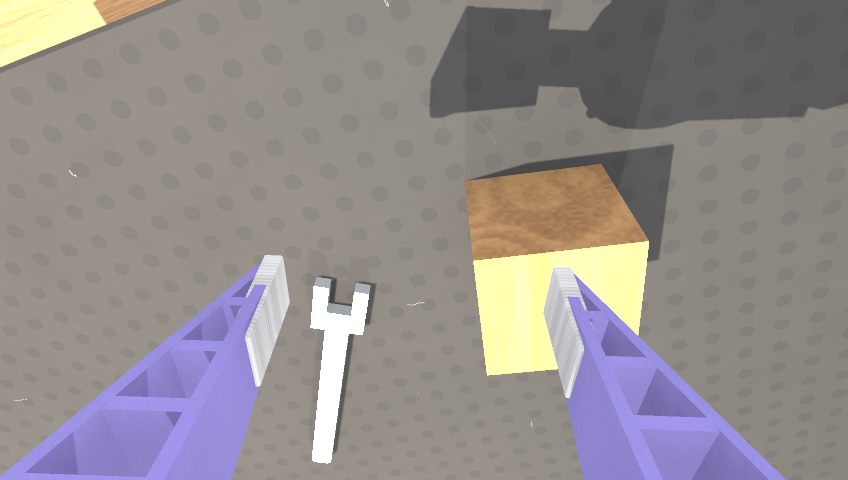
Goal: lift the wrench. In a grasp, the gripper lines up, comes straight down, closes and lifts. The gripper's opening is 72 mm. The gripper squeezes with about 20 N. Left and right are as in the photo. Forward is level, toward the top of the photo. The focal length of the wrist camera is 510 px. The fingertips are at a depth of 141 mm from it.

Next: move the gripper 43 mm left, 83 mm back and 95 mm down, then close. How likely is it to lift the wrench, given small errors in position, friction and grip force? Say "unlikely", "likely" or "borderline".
borderline

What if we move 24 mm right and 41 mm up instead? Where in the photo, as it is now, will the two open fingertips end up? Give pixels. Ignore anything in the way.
(357, 404) and (701, 417)

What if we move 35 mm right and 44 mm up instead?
(406, 414) and (756, 427)
